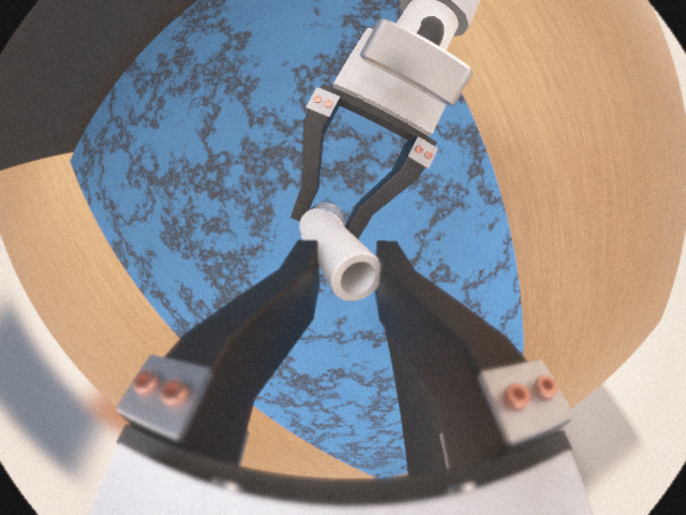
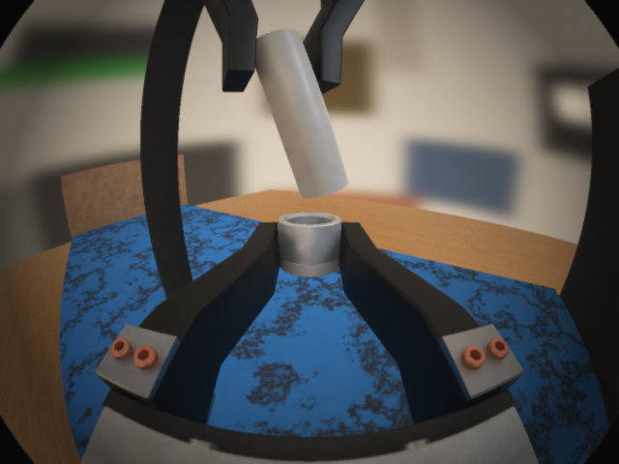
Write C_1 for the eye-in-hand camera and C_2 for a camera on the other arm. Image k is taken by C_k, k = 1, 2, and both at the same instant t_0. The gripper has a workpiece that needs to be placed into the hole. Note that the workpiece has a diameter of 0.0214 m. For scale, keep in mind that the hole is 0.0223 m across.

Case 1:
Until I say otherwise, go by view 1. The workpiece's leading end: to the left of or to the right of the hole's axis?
left
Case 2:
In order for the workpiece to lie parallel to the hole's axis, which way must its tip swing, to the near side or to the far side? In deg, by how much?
near side, 7°
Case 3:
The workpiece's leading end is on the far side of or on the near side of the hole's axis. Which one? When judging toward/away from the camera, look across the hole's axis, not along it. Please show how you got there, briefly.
View 1: tip at x=316, y=225, hole at x=322, y=232
View 2: tip at x=324, y=188, hole at x=309, y=218
Let g be the gap along the axis, d the offset away from view 1's camera, and s the offset to the right in view 1
s ≈ -5.2 mm
In view 1 it looks -3.4 mm out along the axis: 0.37 g + 0.93 d + 0.04 s = -3.4
In view 2 it looks 12.9 mm out along the axis: 0.98 g + 0.22 d - 0.03 s = 12.9
Solving: g = 15.1 mm, d = -9.4 mm
Answer: near side
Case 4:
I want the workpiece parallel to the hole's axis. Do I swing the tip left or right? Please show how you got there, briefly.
Tip at x=316, y=225
50 mm back along its center line: x=342, y=258
If it were straight, that would be at x=303, y=262
The difference has a component of 37.0 px right
At about 2.28 px/mm, that's 37.0 / 2.28 = 16.2 mm
Its rear end leans asin(16.2 / 50) = 19° that way, so its tip points left
Answer: right
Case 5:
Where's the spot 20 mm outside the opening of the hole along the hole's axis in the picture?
x=319, y=244
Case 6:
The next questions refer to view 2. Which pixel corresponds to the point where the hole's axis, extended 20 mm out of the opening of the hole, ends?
x=309, y=176
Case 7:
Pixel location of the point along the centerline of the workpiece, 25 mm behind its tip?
x=306, y=132
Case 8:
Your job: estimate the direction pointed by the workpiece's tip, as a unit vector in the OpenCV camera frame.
[0.31, 0.86, 0.42]
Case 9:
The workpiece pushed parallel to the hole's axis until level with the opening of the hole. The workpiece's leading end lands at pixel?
x=323, y=222
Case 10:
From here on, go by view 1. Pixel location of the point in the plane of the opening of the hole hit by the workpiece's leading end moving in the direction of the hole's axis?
x=319, y=217
